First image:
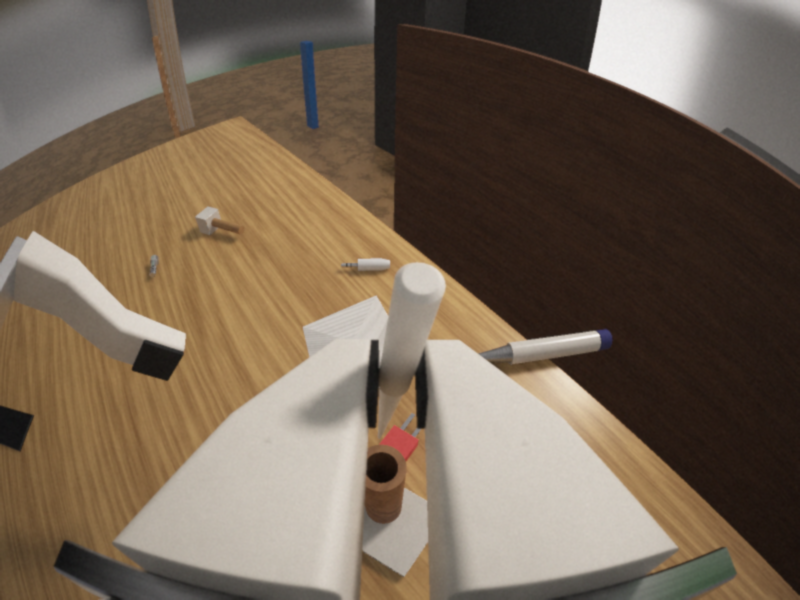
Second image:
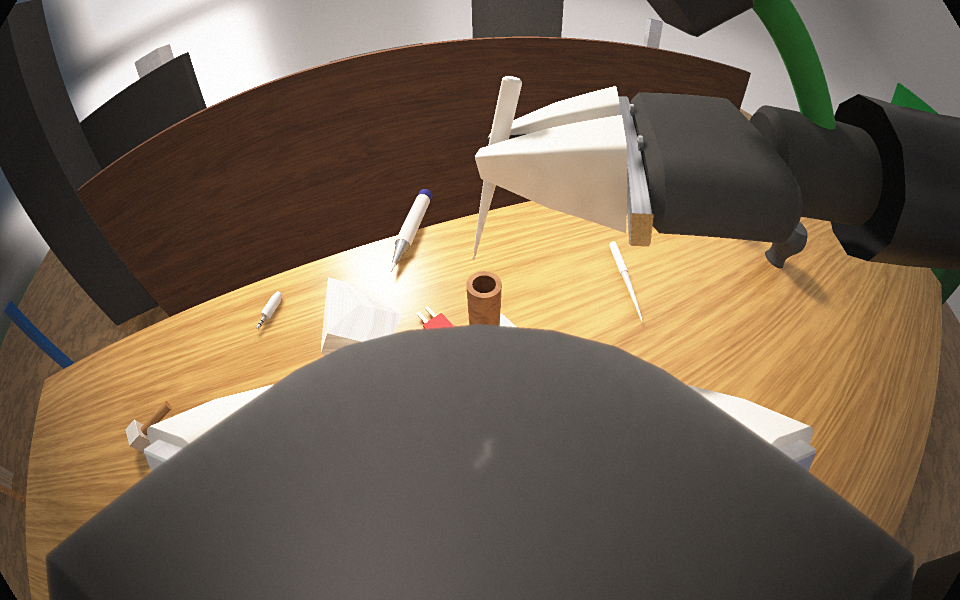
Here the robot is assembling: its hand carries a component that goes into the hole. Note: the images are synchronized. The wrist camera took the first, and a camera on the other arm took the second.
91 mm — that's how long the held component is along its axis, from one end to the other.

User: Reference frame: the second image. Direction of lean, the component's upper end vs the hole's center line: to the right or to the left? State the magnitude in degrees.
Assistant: 10° right
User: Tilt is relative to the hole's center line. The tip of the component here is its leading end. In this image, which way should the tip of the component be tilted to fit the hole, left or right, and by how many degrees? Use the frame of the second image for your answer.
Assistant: Right, 10 degrees
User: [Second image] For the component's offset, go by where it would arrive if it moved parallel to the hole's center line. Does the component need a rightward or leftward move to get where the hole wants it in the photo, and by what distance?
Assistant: Rightward, 5.1 mm
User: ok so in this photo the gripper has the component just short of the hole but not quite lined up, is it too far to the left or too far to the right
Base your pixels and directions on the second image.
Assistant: too far to the left
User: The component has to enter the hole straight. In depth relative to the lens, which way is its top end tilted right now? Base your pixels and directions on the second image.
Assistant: Away from the lens
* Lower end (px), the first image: (379, 437)
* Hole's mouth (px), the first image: (381, 467)
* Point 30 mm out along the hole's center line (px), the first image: (379, 437)
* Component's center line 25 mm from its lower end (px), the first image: (384, 416)
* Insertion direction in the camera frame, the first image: [-0.02, 0.69, 0.73]
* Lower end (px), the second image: (473, 259)
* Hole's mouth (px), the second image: (484, 284)
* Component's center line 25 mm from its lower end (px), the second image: (482, 219)
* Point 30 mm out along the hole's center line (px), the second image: (483, 242)
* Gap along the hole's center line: 17.8 mm
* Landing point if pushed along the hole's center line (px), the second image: (474, 282)
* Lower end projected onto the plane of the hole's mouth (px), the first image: (380, 454)
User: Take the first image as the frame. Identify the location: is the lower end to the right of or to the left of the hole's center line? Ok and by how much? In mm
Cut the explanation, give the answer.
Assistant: 0.0 mm
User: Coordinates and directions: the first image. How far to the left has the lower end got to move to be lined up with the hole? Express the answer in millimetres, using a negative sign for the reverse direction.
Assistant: 0.0
